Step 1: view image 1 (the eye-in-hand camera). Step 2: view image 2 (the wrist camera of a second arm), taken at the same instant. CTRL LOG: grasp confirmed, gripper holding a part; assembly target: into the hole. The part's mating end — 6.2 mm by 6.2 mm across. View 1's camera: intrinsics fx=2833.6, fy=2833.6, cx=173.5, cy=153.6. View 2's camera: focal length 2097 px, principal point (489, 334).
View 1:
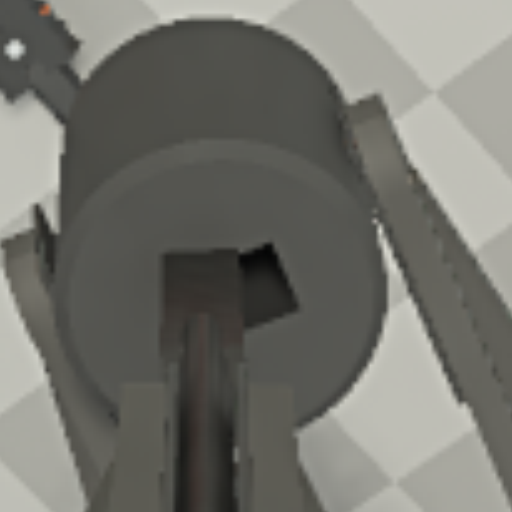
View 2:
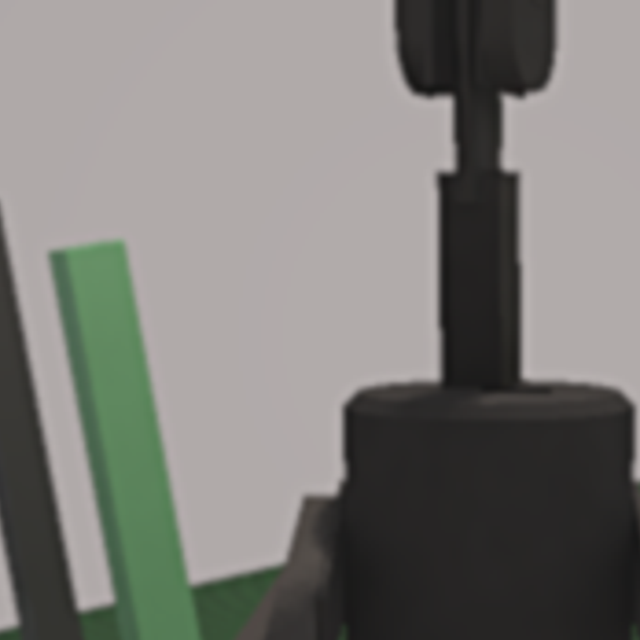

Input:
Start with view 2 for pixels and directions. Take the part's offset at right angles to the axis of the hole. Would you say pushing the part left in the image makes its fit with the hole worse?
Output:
Yes
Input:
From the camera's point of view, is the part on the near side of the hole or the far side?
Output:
The far side.
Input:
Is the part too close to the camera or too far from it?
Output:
Too far
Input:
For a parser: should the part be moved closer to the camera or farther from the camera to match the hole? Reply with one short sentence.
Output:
It should be moved closer to the camera.
